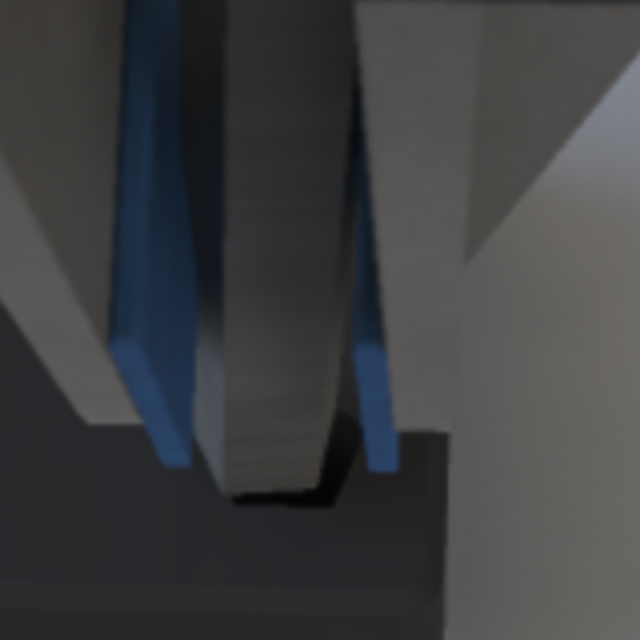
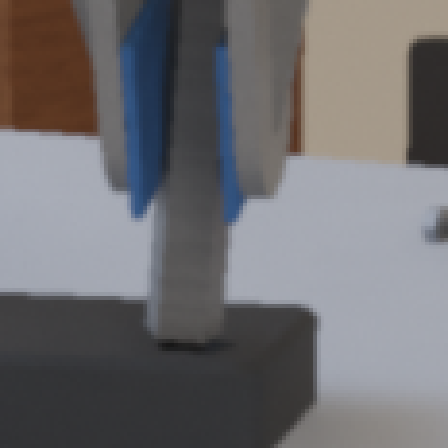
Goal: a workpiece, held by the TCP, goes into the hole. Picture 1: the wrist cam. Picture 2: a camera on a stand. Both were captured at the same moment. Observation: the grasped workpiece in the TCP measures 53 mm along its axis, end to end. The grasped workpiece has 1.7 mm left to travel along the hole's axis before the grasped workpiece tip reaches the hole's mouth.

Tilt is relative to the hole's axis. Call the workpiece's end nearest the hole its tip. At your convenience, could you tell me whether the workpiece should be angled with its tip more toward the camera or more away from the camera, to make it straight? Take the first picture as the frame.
Toward

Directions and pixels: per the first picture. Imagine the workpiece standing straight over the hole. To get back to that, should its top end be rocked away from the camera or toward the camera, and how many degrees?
Away from the camera, 5 degrees.

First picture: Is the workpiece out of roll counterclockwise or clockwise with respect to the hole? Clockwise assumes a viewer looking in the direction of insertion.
counterclockwise

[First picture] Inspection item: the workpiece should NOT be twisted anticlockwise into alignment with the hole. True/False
True

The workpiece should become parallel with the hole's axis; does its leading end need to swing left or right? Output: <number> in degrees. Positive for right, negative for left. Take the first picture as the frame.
+4

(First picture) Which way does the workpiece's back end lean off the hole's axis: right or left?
right

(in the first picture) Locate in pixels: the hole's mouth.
(287, 448)

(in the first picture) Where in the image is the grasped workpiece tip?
(263, 434)

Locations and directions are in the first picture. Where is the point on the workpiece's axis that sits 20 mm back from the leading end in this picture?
(270, 280)

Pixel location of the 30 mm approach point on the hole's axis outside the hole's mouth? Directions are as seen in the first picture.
(259, 174)

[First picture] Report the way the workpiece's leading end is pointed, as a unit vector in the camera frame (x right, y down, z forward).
[-0.09, 0.38, 0.92]

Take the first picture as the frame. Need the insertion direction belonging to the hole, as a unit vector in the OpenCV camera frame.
[0.00, 0.45, 0.89]

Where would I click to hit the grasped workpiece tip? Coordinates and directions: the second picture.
(182, 331)

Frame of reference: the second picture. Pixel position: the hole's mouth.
(194, 345)

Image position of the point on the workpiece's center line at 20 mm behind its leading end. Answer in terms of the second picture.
(194, 182)

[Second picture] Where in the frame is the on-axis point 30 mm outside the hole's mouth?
(195, 116)

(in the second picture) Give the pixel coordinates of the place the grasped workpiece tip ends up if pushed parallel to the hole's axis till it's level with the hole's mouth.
(182, 344)

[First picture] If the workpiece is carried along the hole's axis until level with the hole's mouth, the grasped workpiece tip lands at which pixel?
(265, 447)

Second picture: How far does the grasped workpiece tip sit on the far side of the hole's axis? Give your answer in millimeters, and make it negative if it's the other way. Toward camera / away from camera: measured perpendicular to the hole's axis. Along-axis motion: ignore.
0
